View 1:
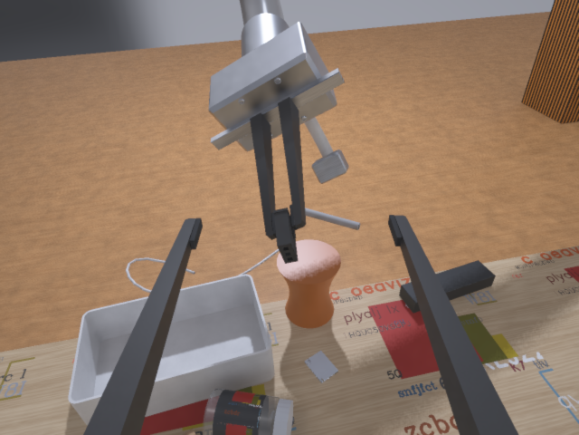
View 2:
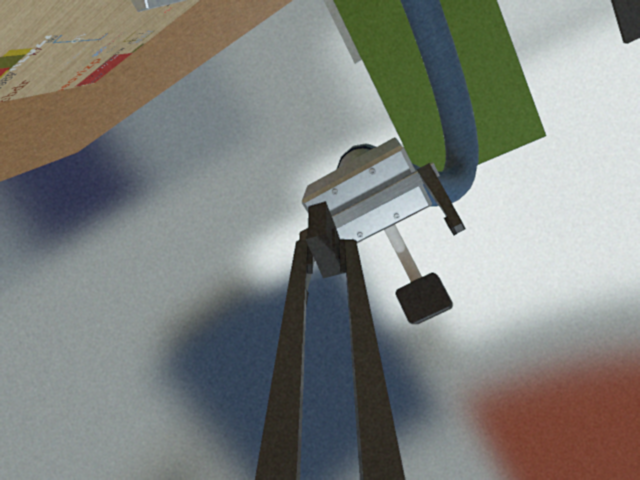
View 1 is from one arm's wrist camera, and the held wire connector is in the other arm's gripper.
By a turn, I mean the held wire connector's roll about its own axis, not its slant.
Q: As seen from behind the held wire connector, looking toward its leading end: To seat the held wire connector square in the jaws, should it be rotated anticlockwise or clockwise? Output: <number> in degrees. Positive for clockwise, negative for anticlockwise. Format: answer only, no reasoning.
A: +17
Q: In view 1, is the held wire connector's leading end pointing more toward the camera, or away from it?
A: toward
